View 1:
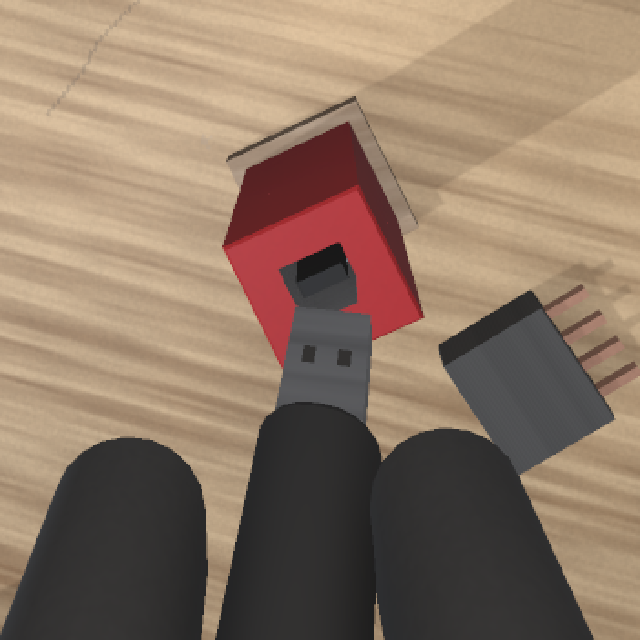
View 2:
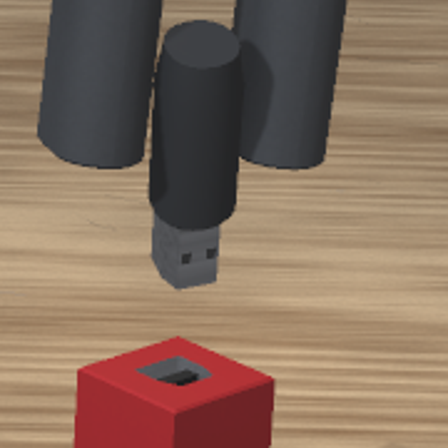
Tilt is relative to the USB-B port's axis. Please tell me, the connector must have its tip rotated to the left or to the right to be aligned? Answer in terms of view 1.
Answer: To the left.
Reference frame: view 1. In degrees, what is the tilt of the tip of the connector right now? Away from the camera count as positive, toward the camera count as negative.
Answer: -20°
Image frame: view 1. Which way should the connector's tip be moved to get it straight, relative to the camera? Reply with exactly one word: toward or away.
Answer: away
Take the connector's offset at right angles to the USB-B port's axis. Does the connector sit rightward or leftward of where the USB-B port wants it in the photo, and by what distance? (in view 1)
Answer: Rightward, 1.3 mm
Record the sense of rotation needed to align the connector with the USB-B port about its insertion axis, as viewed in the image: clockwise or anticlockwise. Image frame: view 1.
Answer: anticlockwise
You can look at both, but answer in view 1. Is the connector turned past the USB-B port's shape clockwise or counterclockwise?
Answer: clockwise
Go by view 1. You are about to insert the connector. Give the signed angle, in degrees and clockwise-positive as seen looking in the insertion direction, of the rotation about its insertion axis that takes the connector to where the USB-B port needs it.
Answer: -25°
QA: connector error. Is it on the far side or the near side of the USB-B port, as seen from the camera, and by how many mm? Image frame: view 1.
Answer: Near side, 1.6 mm
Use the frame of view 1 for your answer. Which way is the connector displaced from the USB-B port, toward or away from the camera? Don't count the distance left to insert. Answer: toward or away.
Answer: toward
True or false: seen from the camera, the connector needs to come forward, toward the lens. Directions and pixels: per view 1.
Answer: False
